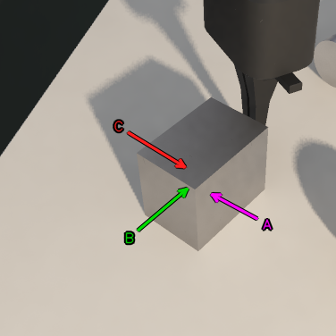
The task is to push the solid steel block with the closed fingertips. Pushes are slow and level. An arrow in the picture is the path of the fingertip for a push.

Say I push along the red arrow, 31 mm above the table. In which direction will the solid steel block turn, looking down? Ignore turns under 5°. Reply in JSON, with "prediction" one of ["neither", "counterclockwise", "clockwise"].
{"prediction": "counterclockwise"}
